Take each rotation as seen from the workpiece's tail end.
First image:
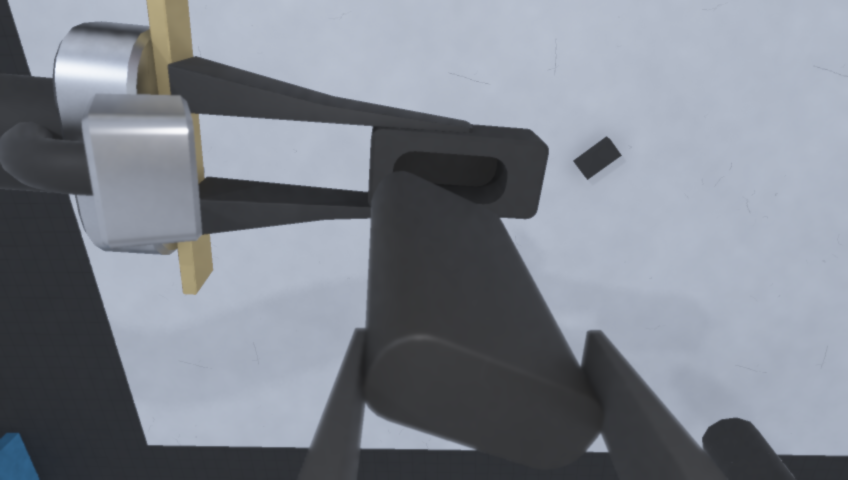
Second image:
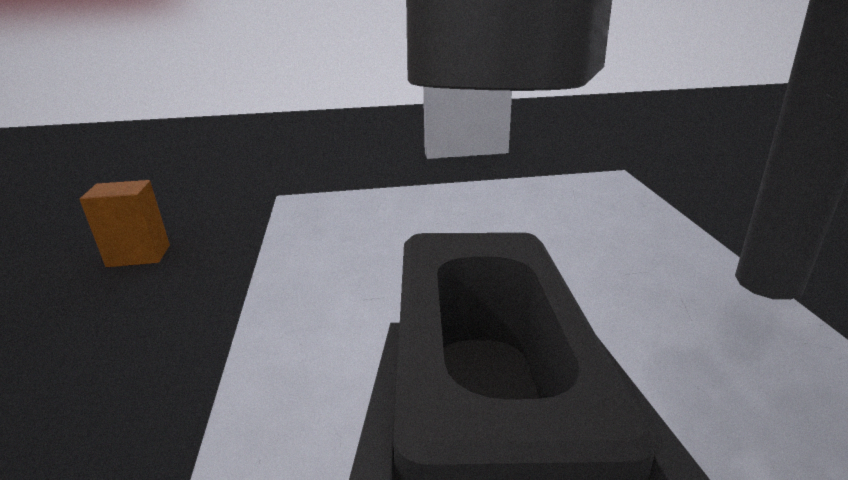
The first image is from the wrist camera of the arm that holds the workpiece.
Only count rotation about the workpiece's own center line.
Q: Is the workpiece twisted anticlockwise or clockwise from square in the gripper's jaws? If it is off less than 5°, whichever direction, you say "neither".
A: Clockwise
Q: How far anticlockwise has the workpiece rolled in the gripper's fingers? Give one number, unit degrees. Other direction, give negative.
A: -26
